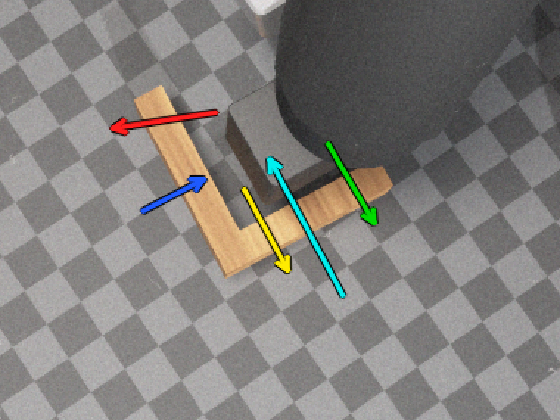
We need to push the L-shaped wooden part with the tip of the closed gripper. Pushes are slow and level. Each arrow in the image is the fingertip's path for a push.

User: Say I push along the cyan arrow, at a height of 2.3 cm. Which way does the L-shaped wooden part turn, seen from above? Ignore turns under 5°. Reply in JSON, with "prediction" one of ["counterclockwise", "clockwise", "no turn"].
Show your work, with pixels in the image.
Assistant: The push goes from [343, 295] to [269, 159].
In the image, it goes mostly up.
The center of mass is at [246, 195].
The push's line passes right of the center of mass.
Pushing up, right of the center of mass, turns it counterclockwise.
Answer: {"prediction": "counterclockwise"}
